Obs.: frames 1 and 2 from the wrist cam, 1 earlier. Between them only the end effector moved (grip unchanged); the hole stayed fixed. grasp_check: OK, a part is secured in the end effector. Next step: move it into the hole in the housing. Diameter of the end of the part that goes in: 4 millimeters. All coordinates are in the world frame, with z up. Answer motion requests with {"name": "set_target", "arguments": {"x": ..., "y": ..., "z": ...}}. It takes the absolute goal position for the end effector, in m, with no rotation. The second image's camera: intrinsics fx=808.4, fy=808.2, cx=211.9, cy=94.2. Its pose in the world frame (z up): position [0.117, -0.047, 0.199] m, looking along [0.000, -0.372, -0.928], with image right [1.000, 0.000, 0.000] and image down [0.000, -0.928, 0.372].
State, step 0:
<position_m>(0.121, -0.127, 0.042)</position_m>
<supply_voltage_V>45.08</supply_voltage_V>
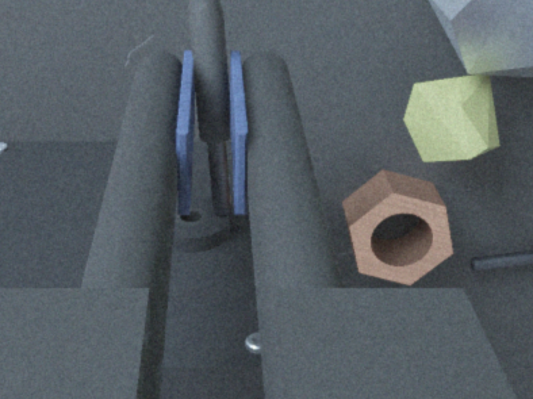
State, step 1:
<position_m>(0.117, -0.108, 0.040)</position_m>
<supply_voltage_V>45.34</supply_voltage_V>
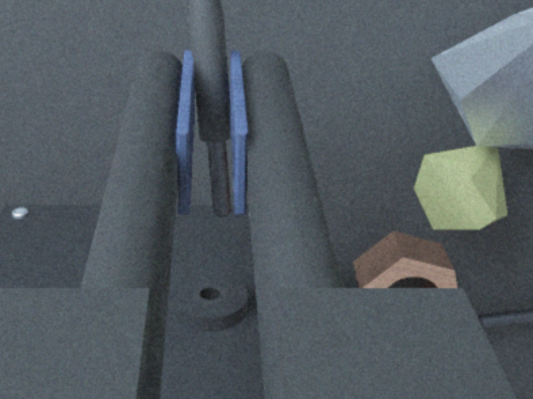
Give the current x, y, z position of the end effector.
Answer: (0.117, -0.108, 0.040)
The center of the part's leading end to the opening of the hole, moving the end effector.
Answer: {"name": "set_target", "arguments": {"x": 0.114, "y": -0.127, "z": 0.042}}
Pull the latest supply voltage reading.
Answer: 45.34 V
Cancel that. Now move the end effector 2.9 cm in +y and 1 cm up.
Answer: {"name": "set_target", "arguments": {"x": 0.117, "y": -0.079, "z": 0.050}}
